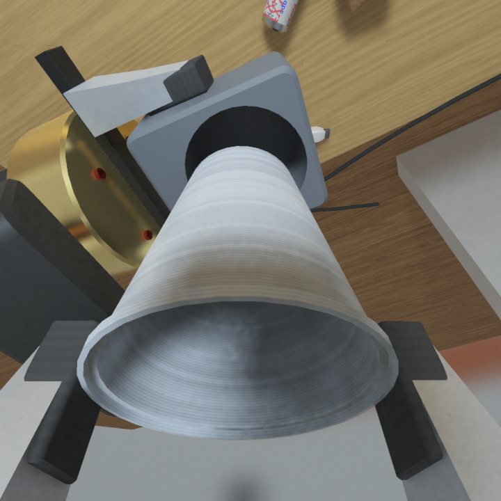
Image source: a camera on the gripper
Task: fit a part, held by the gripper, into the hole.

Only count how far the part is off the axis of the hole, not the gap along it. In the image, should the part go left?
No

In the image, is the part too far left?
Yes

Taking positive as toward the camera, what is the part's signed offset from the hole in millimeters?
-6.4 mm

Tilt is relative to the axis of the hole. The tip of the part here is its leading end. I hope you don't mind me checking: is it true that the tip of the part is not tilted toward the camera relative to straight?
No

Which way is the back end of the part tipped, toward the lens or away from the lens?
Away from the lens
